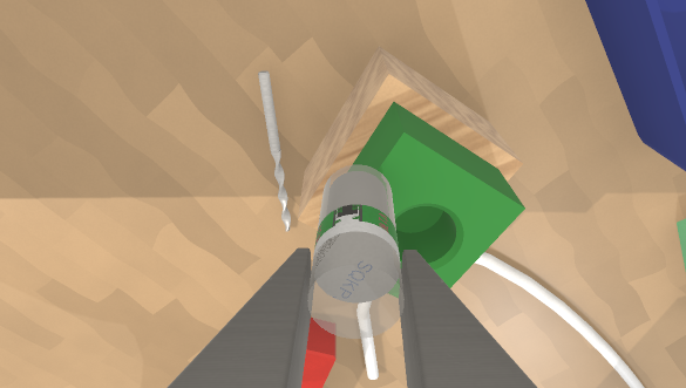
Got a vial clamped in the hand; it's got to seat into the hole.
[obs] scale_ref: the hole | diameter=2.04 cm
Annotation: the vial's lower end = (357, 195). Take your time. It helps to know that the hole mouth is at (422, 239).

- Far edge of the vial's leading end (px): (363, 221)
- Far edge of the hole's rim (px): (426, 266)
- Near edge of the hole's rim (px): (418, 209)
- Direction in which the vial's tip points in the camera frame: [0.03, -0.59, 0.80]
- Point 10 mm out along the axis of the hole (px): (428, 258)
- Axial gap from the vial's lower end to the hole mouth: 2 mm
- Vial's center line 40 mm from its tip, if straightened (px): (364, 284)
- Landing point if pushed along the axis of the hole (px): (357, 192)
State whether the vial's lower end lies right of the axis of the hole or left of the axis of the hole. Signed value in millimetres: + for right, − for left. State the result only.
-16
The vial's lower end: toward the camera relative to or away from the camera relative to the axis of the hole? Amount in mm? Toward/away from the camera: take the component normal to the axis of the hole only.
Toward, 19 mm
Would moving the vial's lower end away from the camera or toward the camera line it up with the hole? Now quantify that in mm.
Away, 19 mm
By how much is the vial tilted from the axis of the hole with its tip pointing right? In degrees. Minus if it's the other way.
+2
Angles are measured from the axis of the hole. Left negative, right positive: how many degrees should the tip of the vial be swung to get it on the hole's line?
-2°
